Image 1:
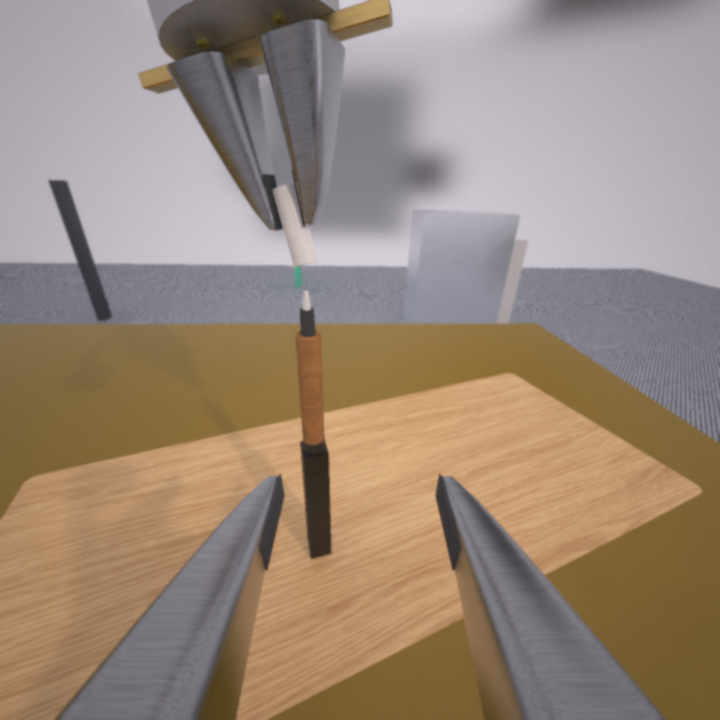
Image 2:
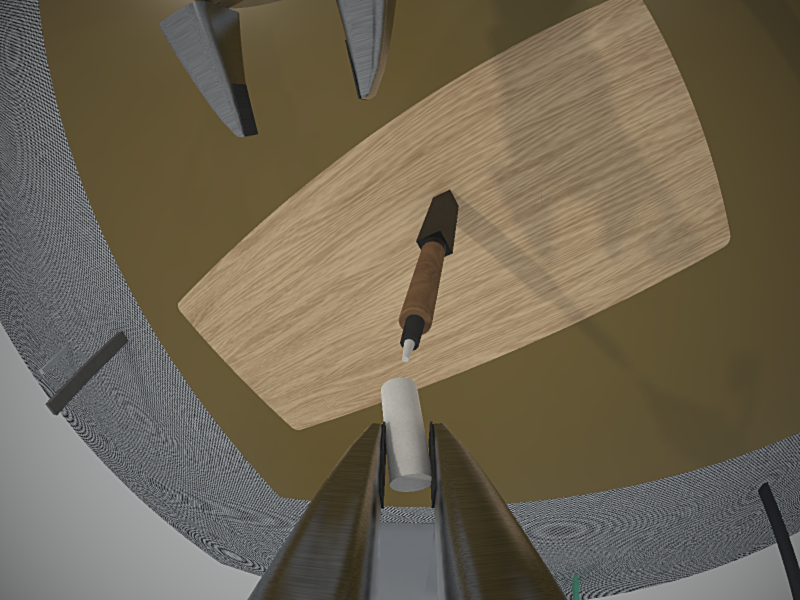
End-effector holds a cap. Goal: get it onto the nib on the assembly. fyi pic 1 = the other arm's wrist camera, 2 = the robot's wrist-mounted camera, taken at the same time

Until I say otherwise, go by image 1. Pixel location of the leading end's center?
(305,264)
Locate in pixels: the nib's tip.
(305,291)
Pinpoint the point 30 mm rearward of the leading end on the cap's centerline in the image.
(289,204)
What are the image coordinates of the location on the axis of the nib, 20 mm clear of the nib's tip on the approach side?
(303,253)
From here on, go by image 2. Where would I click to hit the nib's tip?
(405,359)
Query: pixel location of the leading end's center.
(399,388)
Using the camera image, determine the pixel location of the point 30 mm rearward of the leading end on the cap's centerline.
(408,461)
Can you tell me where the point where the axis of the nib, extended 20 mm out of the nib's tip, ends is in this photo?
(395,395)
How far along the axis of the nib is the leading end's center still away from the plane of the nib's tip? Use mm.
14 mm
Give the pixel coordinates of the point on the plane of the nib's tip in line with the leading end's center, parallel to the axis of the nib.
(405,363)
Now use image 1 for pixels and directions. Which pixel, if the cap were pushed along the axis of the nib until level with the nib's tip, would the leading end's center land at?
(307,290)
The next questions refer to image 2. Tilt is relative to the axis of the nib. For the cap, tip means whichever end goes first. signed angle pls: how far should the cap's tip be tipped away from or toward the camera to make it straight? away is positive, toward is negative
+3°
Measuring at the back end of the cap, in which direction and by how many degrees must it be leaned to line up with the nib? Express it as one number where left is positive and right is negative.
+17°
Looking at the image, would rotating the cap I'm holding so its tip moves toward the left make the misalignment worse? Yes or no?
Yes
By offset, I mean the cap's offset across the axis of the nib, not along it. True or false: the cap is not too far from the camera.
False
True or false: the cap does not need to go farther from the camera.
True
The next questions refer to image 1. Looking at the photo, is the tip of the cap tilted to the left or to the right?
To the right.
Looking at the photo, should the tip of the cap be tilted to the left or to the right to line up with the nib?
To the left.
